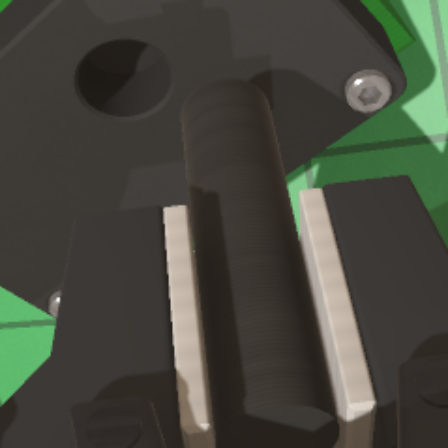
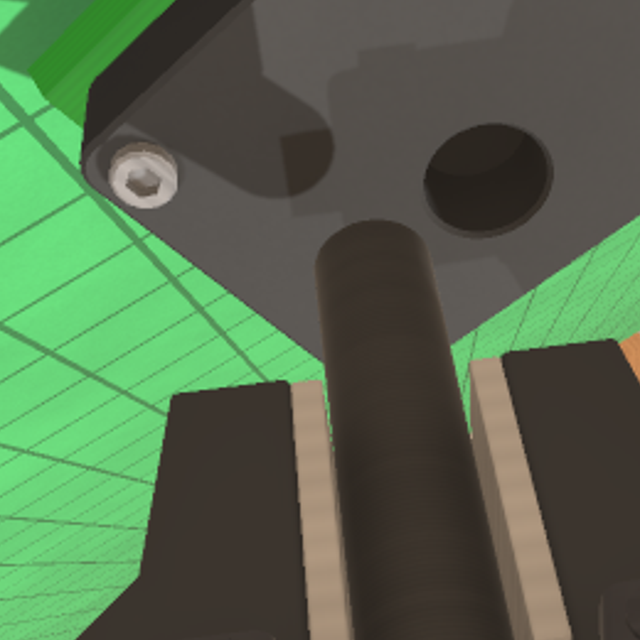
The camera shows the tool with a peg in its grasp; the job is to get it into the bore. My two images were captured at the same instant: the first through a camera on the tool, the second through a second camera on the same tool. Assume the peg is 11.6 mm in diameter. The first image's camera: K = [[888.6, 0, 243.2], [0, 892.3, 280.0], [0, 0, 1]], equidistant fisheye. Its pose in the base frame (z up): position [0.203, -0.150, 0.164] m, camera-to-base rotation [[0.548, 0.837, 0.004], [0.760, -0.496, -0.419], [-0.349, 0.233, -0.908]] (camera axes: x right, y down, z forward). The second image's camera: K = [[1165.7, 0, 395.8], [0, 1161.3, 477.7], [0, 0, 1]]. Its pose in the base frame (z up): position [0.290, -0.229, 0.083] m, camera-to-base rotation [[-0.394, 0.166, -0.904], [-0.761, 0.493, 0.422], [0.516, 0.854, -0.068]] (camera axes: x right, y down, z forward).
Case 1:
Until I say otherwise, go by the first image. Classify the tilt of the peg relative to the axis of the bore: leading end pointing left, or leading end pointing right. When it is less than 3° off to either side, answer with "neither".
neither
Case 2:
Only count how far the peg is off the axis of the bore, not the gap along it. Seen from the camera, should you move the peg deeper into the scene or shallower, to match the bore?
Deeper
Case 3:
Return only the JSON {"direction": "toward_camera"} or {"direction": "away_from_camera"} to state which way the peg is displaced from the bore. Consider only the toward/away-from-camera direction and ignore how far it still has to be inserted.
{"direction": "toward_camera"}
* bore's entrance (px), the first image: (124, 81)
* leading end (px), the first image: (225, 114)
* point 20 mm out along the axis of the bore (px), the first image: (127, 175)
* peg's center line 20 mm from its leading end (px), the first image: (243, 222)
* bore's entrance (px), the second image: (486, 182)
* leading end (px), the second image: (373, 268)
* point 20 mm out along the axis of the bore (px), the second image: (521, 305)
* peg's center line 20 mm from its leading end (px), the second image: (396, 411)
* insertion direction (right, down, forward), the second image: [-0.11, -0.74, 0.66]
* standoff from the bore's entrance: 11 mm
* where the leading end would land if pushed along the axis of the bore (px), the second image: (362, 202)
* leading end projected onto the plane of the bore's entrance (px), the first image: (217, 66)
